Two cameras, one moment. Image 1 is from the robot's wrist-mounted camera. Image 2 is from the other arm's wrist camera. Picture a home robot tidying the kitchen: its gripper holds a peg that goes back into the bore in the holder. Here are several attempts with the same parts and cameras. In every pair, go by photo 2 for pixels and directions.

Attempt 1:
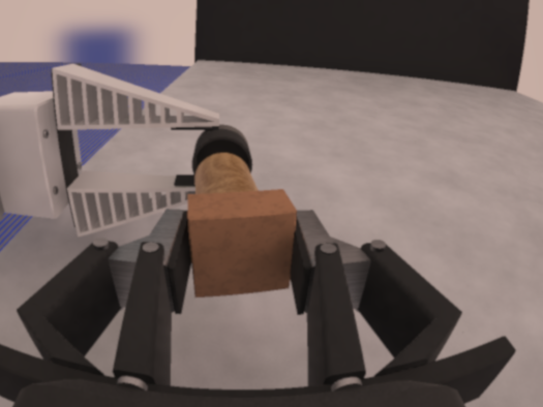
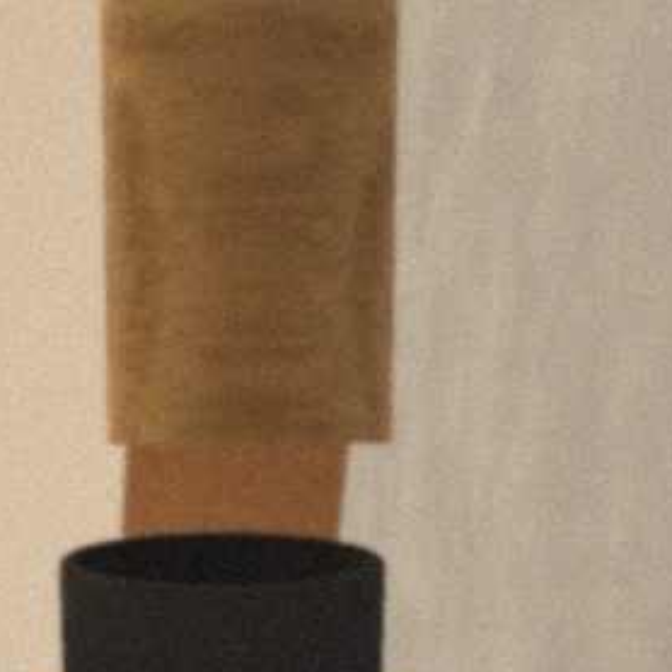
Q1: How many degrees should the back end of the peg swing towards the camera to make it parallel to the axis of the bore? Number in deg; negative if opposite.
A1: 5
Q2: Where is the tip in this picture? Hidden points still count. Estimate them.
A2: [249, 443]
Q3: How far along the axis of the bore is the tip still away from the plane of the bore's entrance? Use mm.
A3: 10.9 mm

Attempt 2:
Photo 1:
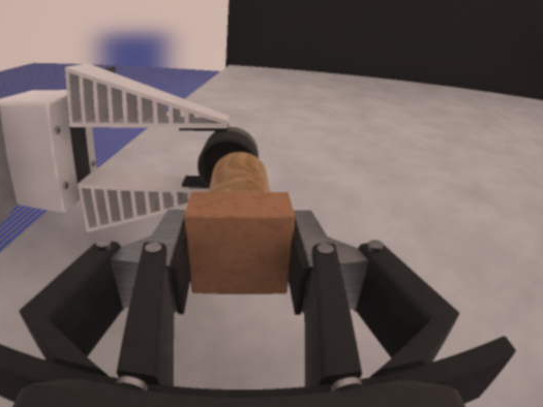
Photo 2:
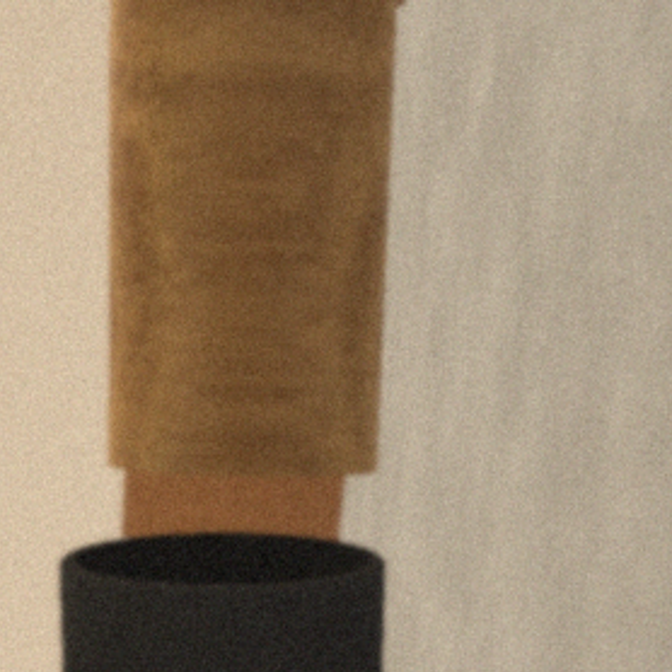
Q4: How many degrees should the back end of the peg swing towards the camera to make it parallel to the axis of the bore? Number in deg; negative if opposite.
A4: 3
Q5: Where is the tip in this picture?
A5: [242, 467]
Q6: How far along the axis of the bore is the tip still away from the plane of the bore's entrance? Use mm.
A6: 8.0 mm

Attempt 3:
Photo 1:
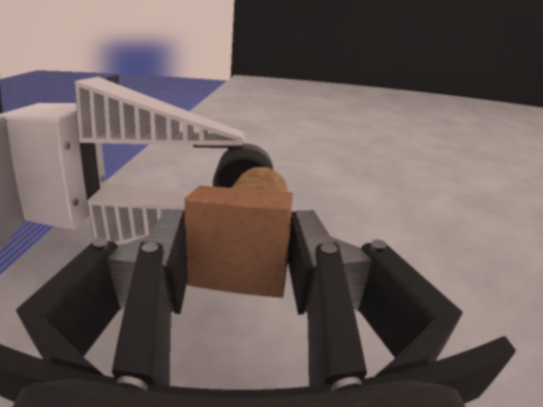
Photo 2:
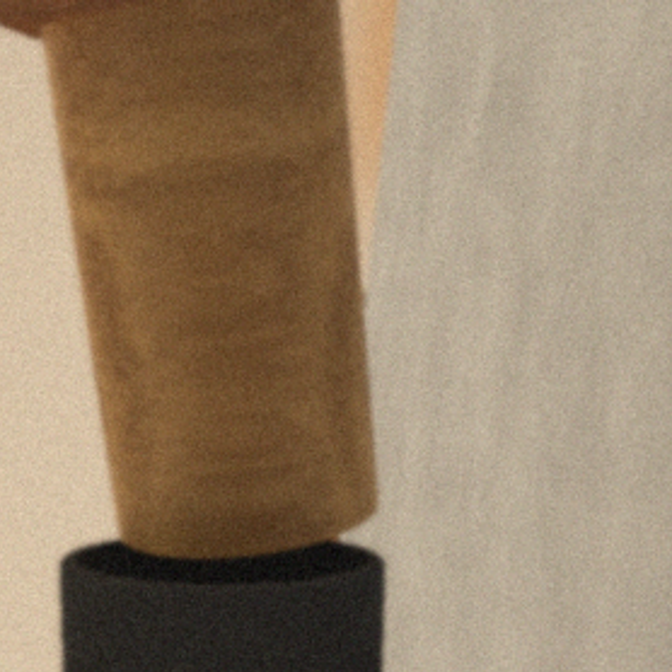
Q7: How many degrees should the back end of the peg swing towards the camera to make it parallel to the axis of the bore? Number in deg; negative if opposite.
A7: -8
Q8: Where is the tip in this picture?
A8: [247, 514]
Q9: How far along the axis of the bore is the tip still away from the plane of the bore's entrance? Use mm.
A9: 2.8 mm
